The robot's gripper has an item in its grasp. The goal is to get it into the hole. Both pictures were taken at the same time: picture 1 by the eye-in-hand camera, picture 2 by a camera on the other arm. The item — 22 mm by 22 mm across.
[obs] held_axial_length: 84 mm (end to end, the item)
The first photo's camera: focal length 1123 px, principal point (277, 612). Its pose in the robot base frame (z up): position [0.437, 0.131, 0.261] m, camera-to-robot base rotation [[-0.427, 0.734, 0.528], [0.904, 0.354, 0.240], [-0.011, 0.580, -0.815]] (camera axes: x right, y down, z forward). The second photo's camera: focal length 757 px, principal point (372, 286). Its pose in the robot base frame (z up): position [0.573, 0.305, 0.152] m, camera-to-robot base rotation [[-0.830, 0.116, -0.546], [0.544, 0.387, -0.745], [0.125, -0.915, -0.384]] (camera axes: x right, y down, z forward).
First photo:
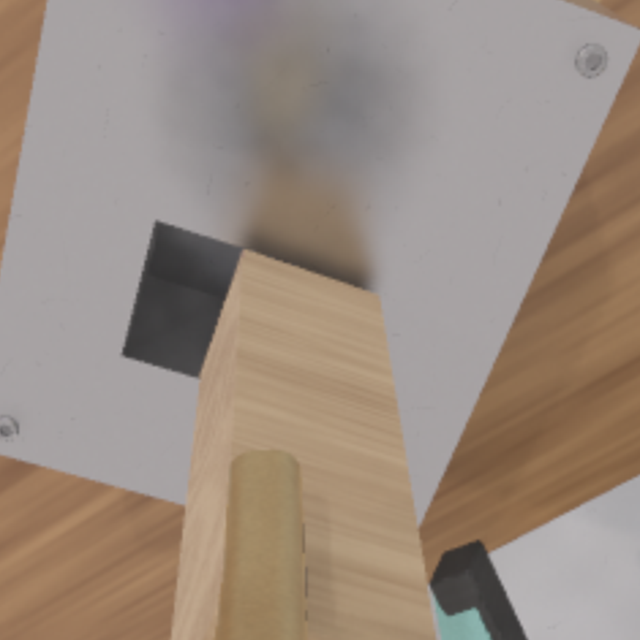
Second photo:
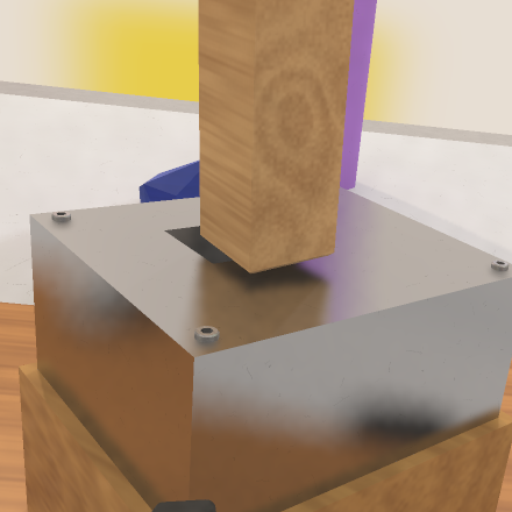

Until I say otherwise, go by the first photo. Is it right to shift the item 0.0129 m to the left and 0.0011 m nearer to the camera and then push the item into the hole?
Not yet. Tilt the item's back end 4.3° nearer to the camera, pivoting on its tip. Twist it 2.0° anticlockwise, as seen from its back end. Then make that move, and guide it straight in.

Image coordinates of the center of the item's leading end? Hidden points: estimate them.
(287, 332)

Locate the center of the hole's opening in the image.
(207, 311)

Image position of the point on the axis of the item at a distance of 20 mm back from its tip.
(288, 394)

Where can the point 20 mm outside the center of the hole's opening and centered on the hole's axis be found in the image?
(199, 361)

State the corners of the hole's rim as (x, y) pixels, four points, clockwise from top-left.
(155, 219), (299, 265), (255, 395), (121, 356)

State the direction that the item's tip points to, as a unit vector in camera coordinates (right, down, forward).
[0.00, -0.64, 0.77]

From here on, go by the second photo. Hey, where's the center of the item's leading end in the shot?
(266, 247)

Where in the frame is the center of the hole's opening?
(230, 240)

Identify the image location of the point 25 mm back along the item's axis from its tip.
(270, 140)

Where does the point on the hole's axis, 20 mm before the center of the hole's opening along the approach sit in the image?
(235, 158)

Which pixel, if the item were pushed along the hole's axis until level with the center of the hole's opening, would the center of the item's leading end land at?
(266, 257)

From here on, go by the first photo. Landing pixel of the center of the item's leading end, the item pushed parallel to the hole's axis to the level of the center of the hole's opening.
(287, 327)

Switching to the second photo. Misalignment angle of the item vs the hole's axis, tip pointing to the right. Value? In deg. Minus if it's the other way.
+2.2

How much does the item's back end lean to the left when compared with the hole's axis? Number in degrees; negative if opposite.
+2.2
